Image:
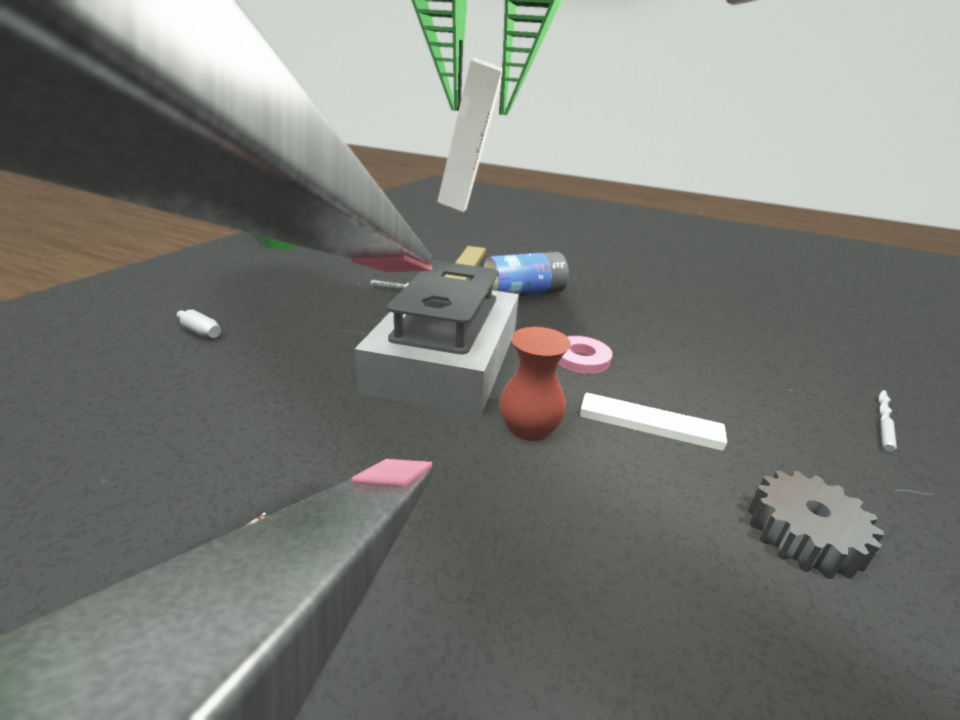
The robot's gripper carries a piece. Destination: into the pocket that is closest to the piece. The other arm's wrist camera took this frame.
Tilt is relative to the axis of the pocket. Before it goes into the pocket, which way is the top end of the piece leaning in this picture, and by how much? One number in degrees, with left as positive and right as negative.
-12°
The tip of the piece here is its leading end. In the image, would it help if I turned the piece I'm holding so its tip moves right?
Yes
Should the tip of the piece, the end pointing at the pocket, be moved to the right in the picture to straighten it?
Yes
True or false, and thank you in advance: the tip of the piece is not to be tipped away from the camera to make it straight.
True
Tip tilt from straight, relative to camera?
8° away from the camera.
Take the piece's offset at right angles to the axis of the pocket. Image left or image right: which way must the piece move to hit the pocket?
Image right
